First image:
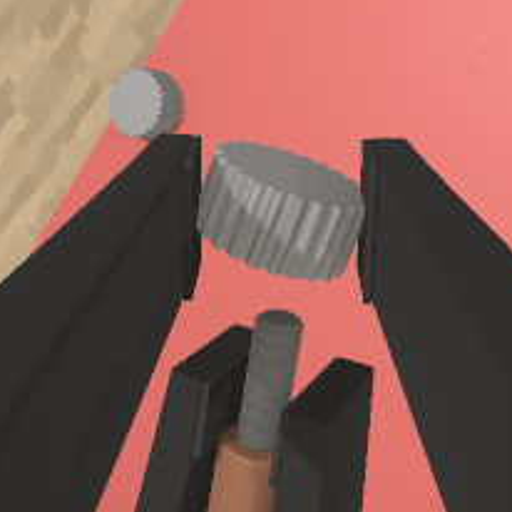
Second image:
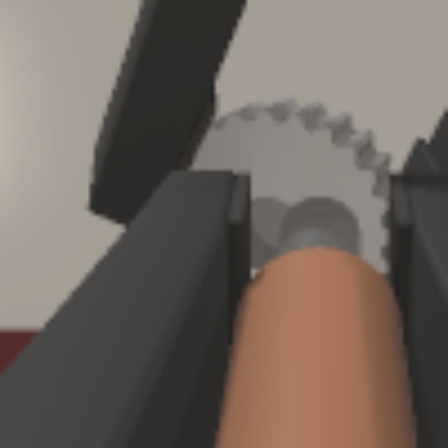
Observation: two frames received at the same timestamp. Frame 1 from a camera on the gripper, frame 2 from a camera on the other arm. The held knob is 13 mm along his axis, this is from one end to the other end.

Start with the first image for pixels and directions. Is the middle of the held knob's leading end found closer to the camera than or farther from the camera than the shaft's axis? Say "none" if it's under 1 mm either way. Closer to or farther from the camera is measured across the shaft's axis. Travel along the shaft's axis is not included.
Farther
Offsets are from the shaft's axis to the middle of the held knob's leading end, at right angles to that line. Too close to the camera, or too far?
Too far.
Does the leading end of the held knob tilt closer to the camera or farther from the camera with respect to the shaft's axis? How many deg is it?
Closer, 1 degree
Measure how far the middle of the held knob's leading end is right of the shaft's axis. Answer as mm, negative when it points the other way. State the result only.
-4
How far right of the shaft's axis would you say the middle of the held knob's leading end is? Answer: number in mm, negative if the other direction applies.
-4
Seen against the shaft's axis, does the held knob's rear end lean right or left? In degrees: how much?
Right, 12 degrees
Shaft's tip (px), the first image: (280, 317)
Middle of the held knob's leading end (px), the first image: (268, 242)
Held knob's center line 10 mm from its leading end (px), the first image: (288, 190)
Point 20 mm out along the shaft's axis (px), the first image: (297, 209)
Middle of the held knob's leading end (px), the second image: (266, 234)
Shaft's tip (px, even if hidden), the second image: (319, 231)
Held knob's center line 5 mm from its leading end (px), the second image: (275, 225)
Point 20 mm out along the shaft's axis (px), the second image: (320, 179)
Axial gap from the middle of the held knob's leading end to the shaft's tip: 11 mm
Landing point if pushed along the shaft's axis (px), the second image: (262, 266)
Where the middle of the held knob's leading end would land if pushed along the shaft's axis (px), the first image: (259, 300)
